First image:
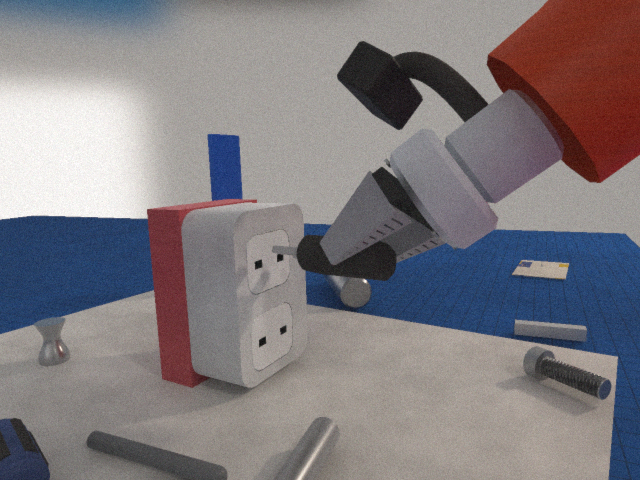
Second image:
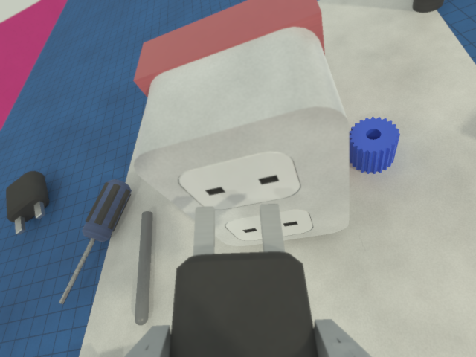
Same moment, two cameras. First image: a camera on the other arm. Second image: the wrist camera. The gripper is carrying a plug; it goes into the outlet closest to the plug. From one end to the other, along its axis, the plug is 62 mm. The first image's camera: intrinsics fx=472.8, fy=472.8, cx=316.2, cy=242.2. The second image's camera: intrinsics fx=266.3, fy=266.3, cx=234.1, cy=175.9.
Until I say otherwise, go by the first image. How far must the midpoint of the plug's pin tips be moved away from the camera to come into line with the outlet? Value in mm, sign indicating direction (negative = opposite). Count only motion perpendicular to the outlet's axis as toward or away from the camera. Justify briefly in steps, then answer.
The first image: tip at (285, 252), outlet at (269, 260)
The second image: tip at (237, 207), outlet at (241, 185)
Let g be the gap along the axis, d the offset away from the first image's camera, and s the offset downward in the first image
s ≈ -5.8 mm
In the first image it looks 8.7 mm out along the axis: 0.81 g + 0.58 d + 0.01 s = 8.7
In the second image it looks -1.8 mm across the axis (right is positive): 1.0 d + 0.06 s = -1.8
Solving: g = 11.9 mm, d = -1.5 mm
Answer: +1.5
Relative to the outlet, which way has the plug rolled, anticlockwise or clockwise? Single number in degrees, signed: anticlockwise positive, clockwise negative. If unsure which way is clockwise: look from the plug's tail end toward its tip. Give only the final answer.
-19
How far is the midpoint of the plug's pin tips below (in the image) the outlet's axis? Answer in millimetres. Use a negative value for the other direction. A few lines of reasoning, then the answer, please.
Tip at (285, 252), outlet at (269, 260)
Gap along the axis ≈ 11.8 mm
Pushed straight in, it lands at (269, 251)
Its miss has a component of 9.6 px toward the top of the picture
Scale that way ≈ 1.67 px/mm
Offset = 9.6 / 1.67 = 5.7 mm
Answer: -5.7
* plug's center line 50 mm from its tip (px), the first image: (363, 259)
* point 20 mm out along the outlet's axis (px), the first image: (297, 263)
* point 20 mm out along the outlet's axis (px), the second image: (243, 235)
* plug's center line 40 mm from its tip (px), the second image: (242, 342)
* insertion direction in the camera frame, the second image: [-0.03, -0.84, 0.54]
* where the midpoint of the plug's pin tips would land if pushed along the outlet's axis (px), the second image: (235, 178)
